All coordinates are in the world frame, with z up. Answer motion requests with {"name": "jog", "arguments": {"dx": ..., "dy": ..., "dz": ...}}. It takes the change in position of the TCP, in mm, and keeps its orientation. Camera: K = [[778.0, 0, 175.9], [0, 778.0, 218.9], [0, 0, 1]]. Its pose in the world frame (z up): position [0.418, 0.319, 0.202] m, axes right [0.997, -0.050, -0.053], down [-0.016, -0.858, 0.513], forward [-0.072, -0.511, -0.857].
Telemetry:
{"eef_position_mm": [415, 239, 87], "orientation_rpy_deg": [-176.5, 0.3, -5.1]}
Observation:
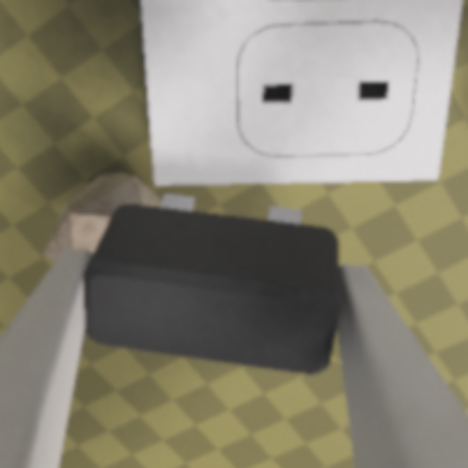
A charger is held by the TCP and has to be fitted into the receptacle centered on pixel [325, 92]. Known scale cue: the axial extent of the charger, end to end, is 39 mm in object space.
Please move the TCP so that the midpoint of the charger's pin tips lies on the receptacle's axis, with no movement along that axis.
{"name": "jog", "arguments": {"dx": 22, "dy": 13, "dz": 0}}

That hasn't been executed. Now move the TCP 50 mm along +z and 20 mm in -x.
{"name": "jog", "arguments": {"dx": -20, "dy": 0, "dz": 50}}
